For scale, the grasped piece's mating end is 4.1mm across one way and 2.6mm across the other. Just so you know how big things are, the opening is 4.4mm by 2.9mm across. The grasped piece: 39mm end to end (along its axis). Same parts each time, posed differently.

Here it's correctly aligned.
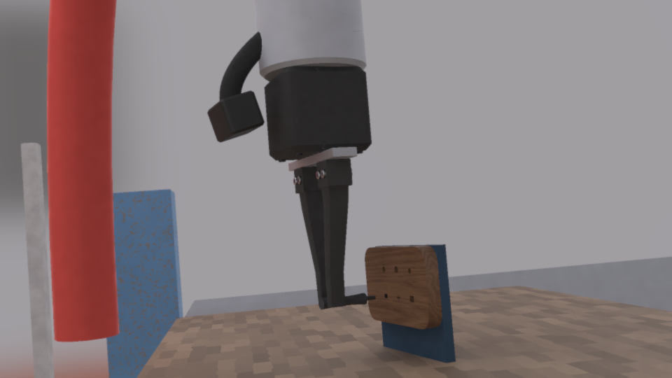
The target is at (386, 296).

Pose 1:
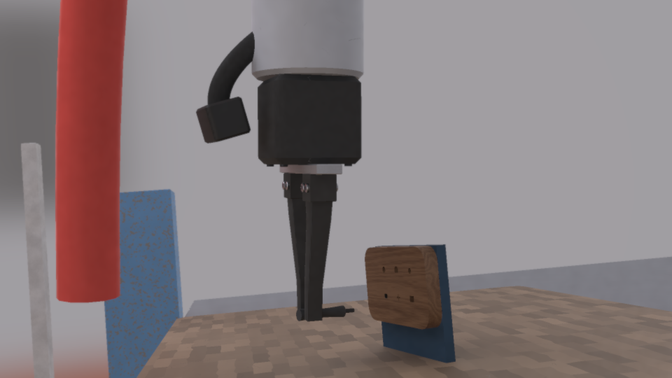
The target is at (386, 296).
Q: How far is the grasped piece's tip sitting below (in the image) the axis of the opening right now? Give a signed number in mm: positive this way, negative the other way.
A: +7

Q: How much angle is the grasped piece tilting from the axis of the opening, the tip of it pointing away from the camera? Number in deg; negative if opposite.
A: +1

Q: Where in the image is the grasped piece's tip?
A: (353, 310)

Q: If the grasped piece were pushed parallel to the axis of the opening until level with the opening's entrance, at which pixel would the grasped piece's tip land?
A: (386, 306)

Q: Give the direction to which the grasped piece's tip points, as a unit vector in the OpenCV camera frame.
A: [0.92, -0.02, 0.39]

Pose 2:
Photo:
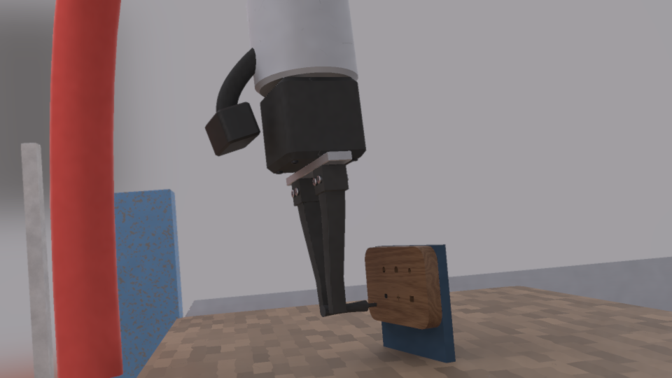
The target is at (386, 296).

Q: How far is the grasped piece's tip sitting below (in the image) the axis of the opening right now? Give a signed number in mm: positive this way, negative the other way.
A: +5

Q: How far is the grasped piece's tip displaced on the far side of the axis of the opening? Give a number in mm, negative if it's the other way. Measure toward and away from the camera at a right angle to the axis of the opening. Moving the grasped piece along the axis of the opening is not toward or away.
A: +1

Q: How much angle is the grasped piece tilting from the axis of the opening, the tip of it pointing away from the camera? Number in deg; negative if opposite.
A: 0

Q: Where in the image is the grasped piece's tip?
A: (375, 304)

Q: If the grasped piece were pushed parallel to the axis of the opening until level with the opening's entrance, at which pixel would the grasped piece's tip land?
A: (386, 303)

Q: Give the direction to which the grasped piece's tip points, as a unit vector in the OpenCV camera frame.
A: [0.92, -0.05, 0.38]

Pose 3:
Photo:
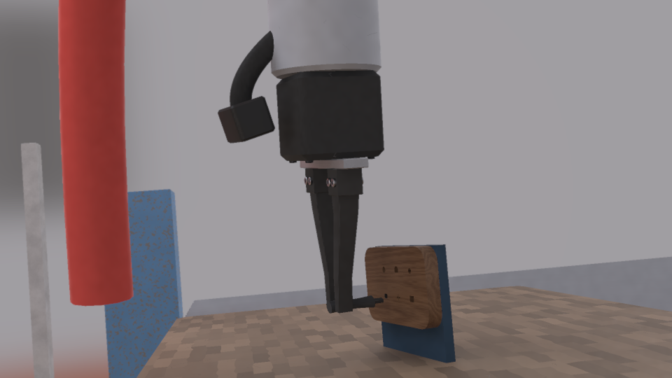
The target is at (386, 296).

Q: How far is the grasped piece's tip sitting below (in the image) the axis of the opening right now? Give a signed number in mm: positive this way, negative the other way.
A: +2

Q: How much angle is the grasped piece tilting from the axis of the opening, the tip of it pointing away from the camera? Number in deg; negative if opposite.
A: -2

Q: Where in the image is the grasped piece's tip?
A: (382, 299)

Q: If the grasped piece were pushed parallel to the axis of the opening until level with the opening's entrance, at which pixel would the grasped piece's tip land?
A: (386, 299)

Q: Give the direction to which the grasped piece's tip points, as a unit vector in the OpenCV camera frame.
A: [0.93, -0.07, 0.35]

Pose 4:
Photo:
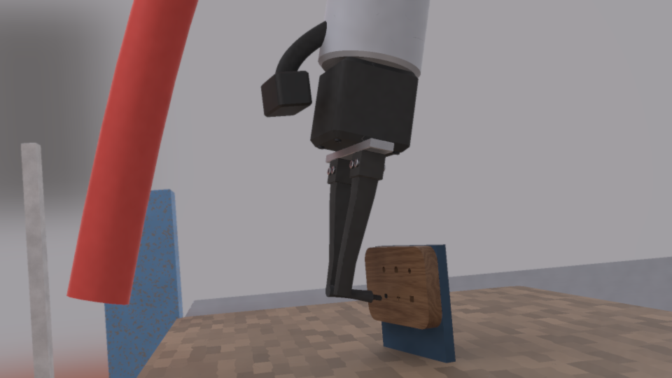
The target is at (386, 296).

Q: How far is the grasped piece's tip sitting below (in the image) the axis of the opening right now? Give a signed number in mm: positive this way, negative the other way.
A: +1

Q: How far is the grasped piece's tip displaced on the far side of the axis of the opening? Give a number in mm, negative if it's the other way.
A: +1

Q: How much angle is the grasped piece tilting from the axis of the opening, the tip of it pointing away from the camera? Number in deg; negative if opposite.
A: -1

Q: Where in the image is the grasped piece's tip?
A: (380, 298)

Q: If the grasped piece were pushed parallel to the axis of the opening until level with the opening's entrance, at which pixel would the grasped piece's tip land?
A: (385, 297)

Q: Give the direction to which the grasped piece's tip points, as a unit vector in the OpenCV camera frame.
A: [0.93, 0.18, 0.32]

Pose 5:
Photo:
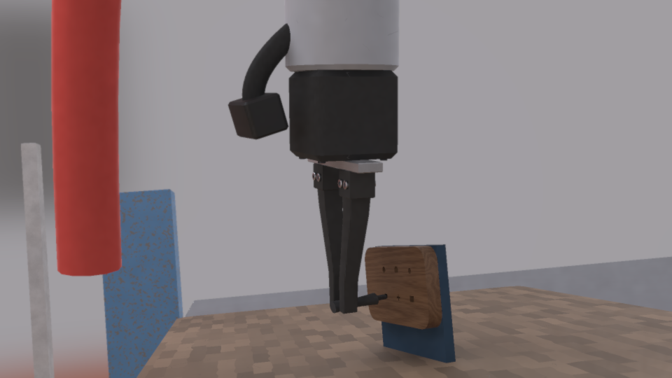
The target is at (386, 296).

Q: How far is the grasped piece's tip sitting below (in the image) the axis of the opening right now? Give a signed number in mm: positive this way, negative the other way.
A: 0

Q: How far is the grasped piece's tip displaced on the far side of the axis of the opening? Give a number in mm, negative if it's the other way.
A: -3

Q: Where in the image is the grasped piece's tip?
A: (385, 296)

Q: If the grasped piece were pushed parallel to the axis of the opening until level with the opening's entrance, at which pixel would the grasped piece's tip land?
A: (388, 296)

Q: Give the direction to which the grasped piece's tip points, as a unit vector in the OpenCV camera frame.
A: [0.92, -0.13, 0.38]

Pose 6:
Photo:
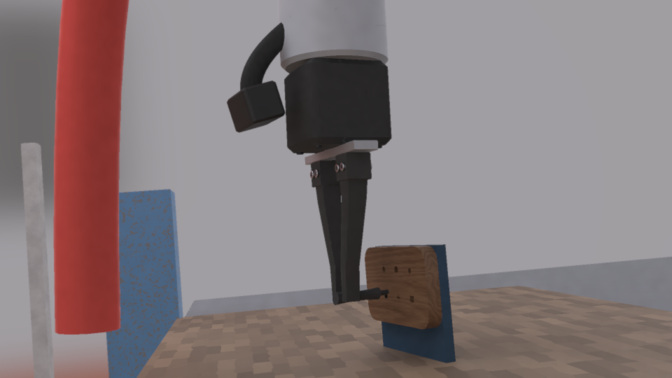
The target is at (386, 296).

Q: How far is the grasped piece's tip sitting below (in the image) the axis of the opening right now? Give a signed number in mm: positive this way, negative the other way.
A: -2

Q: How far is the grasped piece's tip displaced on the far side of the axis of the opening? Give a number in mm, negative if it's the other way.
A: -7

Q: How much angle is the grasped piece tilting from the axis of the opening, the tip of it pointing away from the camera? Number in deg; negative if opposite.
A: +3

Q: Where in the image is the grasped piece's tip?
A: (387, 292)

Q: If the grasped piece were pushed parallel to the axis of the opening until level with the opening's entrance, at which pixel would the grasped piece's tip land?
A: (389, 291)

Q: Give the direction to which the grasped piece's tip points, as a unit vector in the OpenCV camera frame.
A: [0.90, -0.05, 0.43]

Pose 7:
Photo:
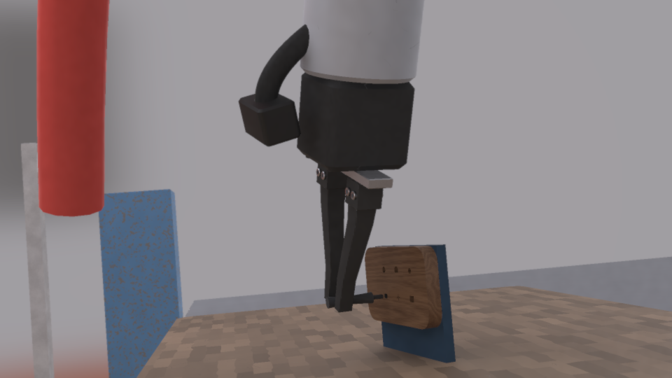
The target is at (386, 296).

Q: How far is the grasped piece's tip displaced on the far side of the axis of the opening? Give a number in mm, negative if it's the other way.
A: +3

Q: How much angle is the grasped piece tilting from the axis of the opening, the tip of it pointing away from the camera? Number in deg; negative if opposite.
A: -9

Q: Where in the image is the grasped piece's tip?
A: (382, 296)

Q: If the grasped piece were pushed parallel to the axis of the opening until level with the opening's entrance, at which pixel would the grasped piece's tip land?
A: (383, 296)

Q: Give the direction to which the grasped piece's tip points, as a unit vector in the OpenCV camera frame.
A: [0.97, -0.08, 0.23]
